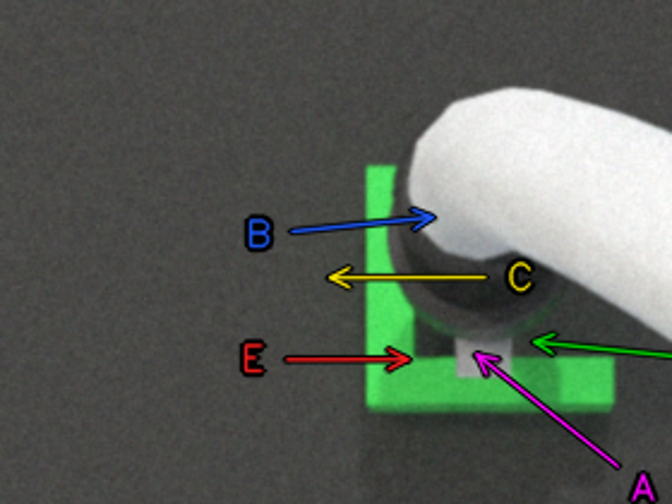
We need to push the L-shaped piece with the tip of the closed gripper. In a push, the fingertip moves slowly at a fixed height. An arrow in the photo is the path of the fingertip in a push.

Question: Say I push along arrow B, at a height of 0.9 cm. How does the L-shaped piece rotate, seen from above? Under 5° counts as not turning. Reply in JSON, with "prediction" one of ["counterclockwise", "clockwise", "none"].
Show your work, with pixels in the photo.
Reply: The push goes from (291, 231) to (432, 217).
In the photo, it goes mostly right.
The center of mass is at (447, 334).
The push's line passes above the center of mass.
Pushing right, above the center of mass, turns it clockwise.
Answer: {"prediction": "clockwise"}
